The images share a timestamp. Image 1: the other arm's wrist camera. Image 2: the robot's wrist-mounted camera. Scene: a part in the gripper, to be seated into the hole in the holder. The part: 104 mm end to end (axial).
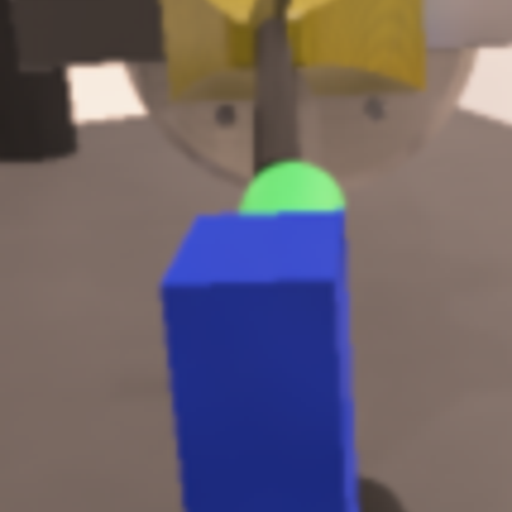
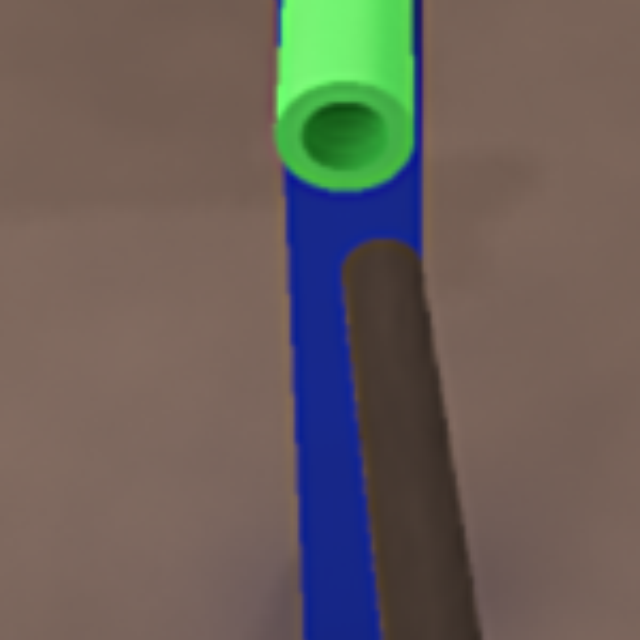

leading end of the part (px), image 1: (278, 184)
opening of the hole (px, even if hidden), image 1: (294, 214)
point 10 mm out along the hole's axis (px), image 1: (299, 194)
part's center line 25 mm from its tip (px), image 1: (276, 135)
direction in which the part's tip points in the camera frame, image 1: [0.03, 0.47, -0.88]
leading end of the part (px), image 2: (381, 271)
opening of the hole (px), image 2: (345, 136)
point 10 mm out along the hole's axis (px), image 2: (343, 215)
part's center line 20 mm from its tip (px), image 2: (406, 449)
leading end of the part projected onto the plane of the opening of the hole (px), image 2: (381, 137)
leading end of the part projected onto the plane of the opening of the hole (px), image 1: (267, 216)
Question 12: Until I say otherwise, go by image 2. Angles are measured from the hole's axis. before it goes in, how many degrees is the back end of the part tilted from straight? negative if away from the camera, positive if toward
+4°
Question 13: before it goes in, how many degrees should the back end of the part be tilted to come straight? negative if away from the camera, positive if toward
-4°
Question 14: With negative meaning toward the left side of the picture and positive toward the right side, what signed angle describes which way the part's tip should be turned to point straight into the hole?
+5°
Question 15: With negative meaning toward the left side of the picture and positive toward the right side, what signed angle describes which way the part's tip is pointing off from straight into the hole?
-5°
